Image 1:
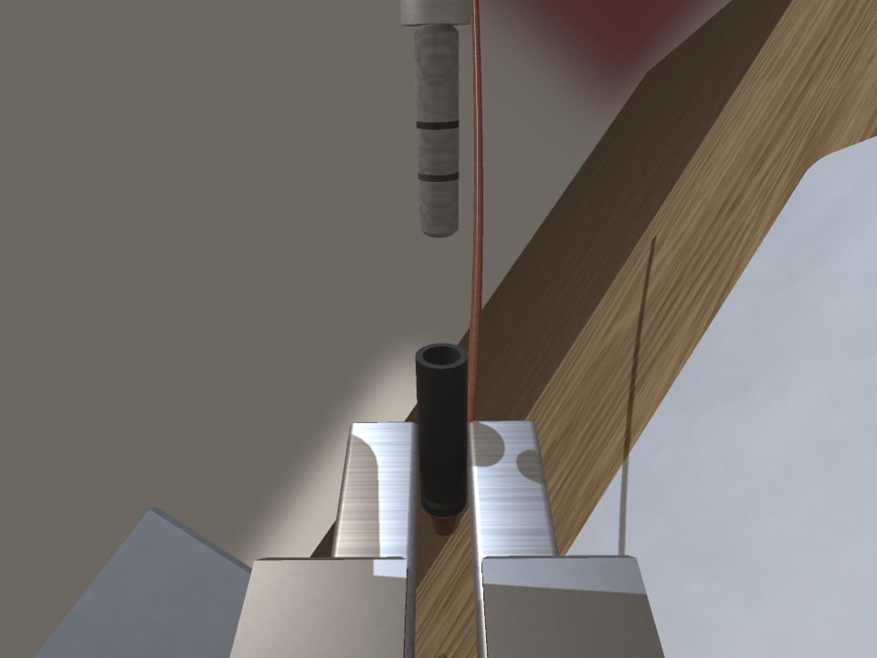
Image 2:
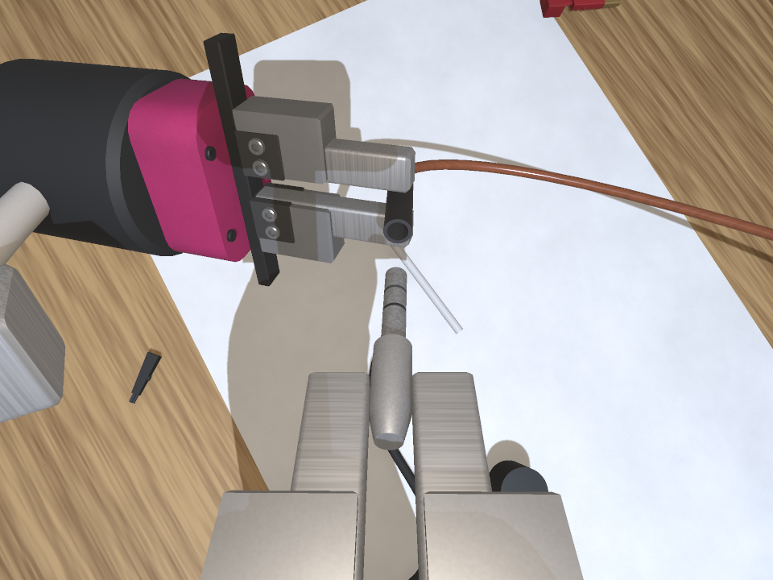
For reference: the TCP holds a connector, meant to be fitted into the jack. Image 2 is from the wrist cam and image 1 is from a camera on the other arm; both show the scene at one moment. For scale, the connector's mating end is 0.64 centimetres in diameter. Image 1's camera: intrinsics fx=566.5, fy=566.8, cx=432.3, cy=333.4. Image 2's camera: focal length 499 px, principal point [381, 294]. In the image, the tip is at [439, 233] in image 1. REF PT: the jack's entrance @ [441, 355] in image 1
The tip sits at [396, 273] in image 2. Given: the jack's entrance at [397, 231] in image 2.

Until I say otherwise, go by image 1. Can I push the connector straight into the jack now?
Yes. It's lined up and straight, so push it straight in.
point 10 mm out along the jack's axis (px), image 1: [441, 305]
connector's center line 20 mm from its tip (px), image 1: [437, 101]
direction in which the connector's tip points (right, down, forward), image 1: [0.02, 0.89, 0.45]
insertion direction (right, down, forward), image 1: [0.02, 0.89, 0.45]
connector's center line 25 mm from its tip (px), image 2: [393, 333]
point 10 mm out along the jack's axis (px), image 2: [396, 249]
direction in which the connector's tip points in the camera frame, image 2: [0.05, -0.65, 0.76]
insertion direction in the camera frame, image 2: [0.06, -0.65, 0.76]
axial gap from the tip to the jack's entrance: 0.0226 m
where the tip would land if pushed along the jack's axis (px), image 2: [398, 231]
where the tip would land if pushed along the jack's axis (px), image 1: [441, 354]
